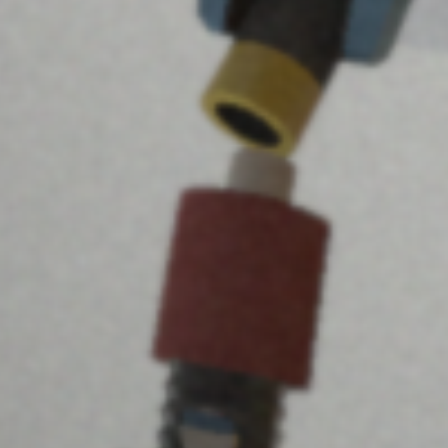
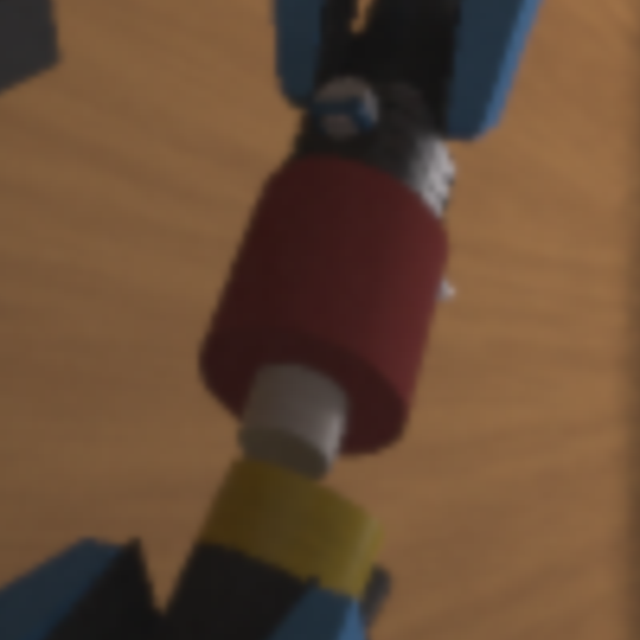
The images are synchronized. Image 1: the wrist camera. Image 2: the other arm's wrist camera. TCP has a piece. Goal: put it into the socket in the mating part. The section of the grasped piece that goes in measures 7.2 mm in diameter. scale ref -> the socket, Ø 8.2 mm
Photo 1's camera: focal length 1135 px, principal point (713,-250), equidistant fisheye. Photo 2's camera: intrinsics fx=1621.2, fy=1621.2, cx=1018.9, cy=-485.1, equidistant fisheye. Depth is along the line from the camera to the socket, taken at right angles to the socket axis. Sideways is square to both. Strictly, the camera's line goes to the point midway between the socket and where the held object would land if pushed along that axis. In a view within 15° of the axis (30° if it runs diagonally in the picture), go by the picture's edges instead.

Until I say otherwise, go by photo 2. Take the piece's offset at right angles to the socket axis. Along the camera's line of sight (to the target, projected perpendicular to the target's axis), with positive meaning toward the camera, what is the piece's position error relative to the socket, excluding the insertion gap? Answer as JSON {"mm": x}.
{"mm": -1.9}
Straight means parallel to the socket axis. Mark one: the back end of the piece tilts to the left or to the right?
left
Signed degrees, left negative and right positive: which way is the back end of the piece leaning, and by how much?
-6°
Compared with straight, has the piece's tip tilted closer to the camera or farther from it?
Closer to the camera.
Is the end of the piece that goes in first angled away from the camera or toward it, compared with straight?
toward
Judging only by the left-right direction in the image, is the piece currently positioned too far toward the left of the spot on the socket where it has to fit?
Yes
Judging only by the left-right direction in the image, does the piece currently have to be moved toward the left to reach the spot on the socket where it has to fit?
No
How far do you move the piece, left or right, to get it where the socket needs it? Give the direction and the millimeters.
2.8 mm right
